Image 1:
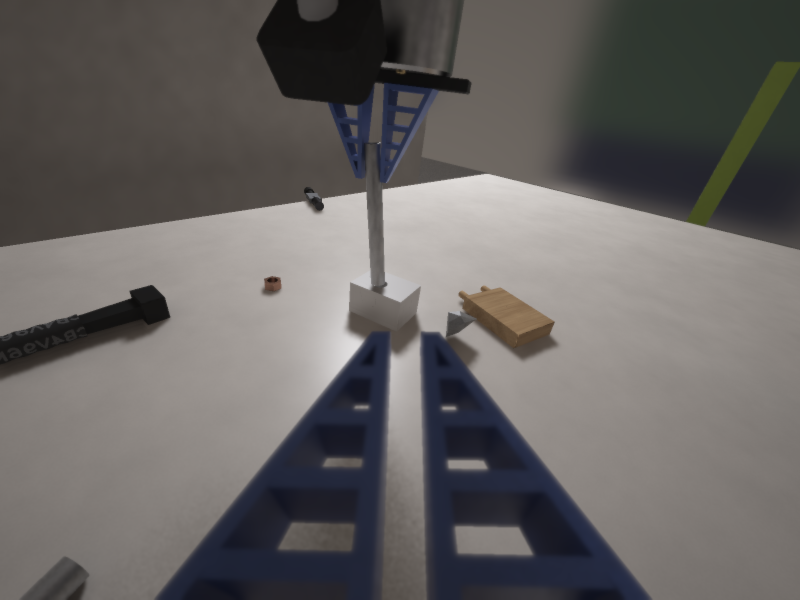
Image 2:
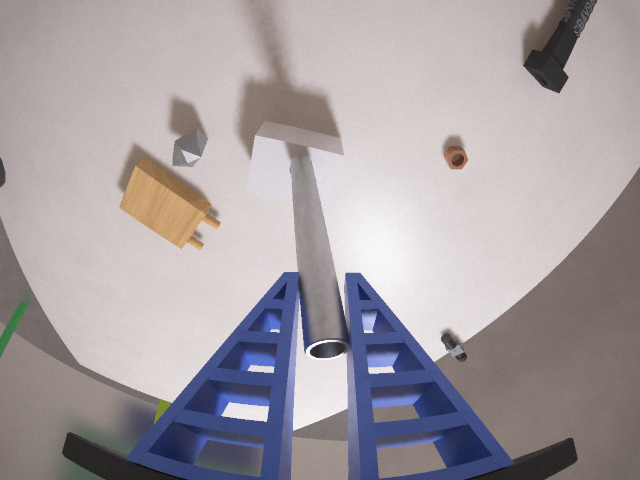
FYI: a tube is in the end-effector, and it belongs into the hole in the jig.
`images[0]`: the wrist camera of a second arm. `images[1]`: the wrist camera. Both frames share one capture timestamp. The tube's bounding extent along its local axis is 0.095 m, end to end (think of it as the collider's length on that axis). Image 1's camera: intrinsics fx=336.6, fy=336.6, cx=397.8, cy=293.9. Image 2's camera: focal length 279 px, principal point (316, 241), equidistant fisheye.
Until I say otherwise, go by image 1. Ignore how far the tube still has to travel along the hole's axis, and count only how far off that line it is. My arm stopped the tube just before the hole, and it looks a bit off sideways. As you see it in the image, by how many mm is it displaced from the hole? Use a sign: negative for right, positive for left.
+1.7 mm
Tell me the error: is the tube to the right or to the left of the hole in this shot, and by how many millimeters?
To the left, 1.7 millimeters
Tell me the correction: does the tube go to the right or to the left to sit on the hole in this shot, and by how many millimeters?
To the right, 1.7 millimeters
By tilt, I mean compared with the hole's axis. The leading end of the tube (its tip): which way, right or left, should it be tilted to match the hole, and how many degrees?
Left, 7°
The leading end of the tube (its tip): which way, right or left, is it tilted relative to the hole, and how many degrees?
Right, 7°
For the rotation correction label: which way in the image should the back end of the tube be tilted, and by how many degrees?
Right, 7°
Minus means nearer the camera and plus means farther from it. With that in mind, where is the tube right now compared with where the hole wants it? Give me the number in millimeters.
-4.3 mm
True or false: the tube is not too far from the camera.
True
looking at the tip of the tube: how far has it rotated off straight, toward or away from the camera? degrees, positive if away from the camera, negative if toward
-2°
